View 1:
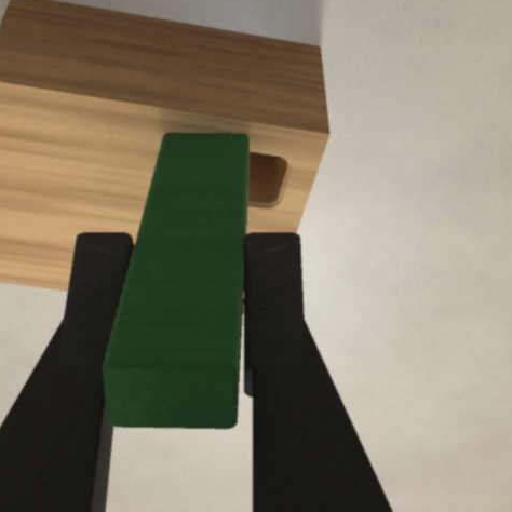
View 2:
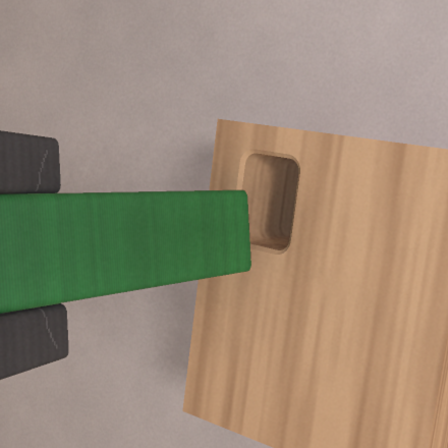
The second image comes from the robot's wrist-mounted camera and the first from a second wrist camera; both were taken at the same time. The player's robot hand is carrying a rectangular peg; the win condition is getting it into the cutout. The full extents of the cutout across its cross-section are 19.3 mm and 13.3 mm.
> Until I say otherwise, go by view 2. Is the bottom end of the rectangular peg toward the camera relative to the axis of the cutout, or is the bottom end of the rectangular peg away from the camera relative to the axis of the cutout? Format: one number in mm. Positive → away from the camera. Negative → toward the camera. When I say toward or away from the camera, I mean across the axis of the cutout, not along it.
7.0
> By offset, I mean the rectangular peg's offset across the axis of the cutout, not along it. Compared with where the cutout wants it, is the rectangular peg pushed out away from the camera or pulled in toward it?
Pushed out
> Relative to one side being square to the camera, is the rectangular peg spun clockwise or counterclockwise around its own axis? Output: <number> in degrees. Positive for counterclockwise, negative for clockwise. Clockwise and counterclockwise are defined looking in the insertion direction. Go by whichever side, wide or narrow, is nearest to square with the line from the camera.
-4
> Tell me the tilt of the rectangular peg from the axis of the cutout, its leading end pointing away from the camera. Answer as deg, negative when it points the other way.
-14
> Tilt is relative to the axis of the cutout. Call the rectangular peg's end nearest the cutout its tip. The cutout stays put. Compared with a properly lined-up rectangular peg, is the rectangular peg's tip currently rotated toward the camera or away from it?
The tip is rotated 14° toward the camera.
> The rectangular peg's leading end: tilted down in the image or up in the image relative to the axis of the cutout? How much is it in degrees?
up, 1°
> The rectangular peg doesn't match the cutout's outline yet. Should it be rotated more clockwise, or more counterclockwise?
It should be rotated more clockwise.
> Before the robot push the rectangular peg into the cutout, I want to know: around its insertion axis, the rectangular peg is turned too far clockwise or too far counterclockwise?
Too far counterclockwise
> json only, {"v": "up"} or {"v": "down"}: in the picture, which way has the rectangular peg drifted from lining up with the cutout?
{"v": "down"}
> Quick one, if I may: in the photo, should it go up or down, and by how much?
Up, 5.8 mm
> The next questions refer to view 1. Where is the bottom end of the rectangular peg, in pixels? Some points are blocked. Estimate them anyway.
(206, 156)
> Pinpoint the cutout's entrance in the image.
(236, 177)
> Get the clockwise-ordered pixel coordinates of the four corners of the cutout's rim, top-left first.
(195, 145), (290, 160), (275, 207), (185, 194)
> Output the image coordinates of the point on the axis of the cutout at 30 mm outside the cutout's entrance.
(235, 290)
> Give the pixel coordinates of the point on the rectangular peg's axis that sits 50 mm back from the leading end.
(184, 308)
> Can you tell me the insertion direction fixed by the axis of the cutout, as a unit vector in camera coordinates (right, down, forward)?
[0.00, -0.69, 0.72]
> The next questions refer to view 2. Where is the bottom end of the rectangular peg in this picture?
(234, 230)
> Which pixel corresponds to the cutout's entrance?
(264, 201)
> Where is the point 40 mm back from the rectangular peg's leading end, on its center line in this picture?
(23, 249)
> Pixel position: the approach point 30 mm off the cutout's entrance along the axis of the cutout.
(156, 201)
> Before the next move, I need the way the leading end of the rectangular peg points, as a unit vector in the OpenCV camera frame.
[0.61, -0.06, 0.79]
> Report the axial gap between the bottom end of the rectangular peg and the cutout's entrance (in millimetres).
1.5 mm
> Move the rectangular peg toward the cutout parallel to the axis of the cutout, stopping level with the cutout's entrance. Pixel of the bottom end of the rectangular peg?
(238, 230)
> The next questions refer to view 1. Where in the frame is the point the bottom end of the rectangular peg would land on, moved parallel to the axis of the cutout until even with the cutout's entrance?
(206, 152)
